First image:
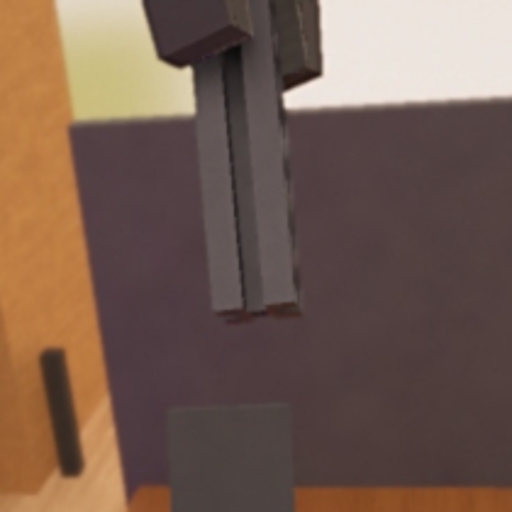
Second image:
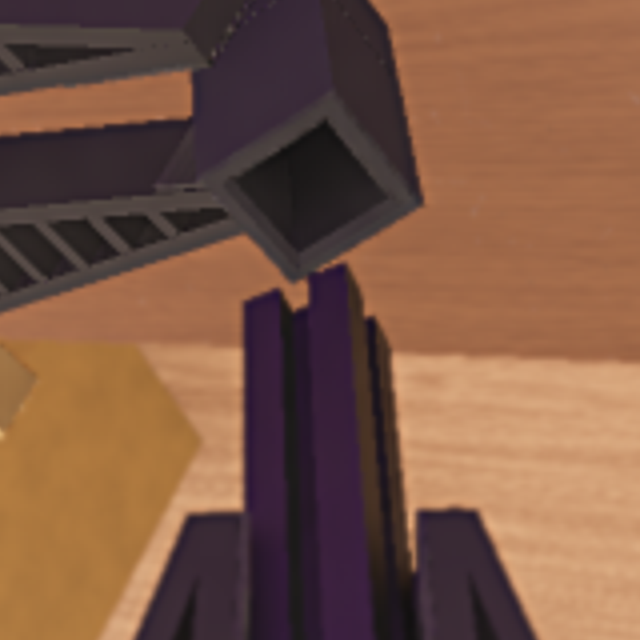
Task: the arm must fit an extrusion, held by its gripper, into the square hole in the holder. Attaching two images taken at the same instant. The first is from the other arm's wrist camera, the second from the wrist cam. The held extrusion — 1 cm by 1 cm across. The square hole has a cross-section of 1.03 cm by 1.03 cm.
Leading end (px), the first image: x=259, y=313
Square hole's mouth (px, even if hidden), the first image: x=229, y=412
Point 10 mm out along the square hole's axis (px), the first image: x=225, y=334
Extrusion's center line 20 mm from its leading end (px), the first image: x=245, y=151
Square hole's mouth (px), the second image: x=312, y=194
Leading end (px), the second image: x=316, y=323
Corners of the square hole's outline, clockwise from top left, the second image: x=233, y=184, x=327, y=125, x=390, y=203, x=298, y=259
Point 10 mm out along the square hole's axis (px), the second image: x=320, y=259
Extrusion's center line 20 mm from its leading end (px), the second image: x=324, y=470
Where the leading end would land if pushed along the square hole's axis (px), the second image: x=307, y=245
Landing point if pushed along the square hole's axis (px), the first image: x=263, y=408

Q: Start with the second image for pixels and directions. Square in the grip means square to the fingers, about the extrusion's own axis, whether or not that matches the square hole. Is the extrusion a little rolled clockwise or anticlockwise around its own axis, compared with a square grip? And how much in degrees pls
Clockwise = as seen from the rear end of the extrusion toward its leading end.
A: 24° anticlockwise

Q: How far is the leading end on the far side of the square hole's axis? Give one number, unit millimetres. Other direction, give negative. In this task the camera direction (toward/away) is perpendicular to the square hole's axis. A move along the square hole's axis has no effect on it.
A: 5.5

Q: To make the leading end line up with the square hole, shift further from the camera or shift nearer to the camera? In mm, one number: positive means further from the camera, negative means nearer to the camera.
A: -5.5

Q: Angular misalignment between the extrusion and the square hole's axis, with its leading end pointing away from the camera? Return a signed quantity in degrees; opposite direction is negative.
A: 2

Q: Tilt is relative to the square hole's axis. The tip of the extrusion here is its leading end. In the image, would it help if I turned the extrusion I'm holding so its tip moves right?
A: No

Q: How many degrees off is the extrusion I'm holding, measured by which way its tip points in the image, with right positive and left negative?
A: 2°

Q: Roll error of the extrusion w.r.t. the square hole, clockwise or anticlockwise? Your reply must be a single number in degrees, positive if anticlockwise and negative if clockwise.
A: -10

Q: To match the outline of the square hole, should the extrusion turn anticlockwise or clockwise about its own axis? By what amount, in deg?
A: 10° anticlockwise

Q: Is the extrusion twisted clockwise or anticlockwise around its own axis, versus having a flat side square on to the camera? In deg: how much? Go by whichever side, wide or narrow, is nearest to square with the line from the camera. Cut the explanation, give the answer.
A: 22° anticlockwise

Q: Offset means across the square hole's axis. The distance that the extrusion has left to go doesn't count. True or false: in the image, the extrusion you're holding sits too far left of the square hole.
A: True

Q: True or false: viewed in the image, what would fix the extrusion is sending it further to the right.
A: True

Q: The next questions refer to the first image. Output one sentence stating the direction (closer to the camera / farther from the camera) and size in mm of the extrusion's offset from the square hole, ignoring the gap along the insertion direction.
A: The extrusion is 3.5 mm closer to the camera.

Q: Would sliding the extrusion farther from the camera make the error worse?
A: No
